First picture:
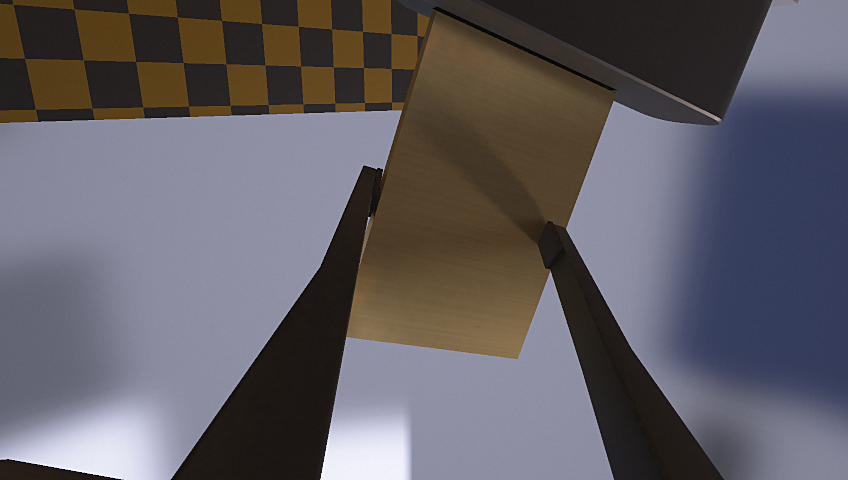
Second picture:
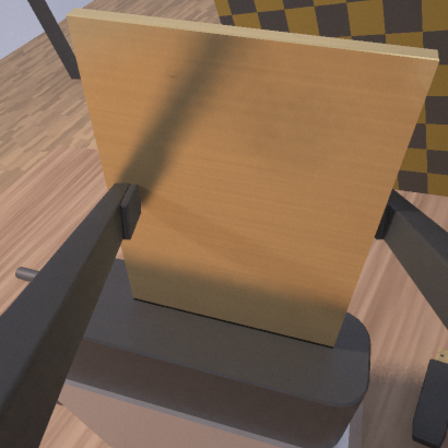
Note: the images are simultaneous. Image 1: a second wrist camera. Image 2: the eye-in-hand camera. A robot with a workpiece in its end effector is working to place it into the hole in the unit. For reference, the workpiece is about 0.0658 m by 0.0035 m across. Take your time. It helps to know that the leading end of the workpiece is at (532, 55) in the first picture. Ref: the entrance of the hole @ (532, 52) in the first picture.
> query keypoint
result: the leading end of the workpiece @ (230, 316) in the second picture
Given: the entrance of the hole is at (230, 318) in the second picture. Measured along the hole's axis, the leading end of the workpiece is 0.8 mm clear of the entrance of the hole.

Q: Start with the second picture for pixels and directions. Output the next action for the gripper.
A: It's lined up and straight, so guide it straight in.

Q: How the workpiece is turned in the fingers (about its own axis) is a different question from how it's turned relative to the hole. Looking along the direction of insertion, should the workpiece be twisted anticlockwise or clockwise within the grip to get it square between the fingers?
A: anticlockwise
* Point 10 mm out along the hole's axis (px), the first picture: (521, 86)
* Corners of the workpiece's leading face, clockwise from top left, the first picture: (431, 11), (436, 10), (616, 92), (608, 92)
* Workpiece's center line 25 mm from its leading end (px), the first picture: (504, 138)
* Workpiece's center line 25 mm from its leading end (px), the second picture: (232, 270)
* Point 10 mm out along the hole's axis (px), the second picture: (231, 301)
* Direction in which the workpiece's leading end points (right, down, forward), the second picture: [0.00, 0.71, 0.70]
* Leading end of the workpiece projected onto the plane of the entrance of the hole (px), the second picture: (230, 318)
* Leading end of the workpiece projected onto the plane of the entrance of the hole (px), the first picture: (532, 52)
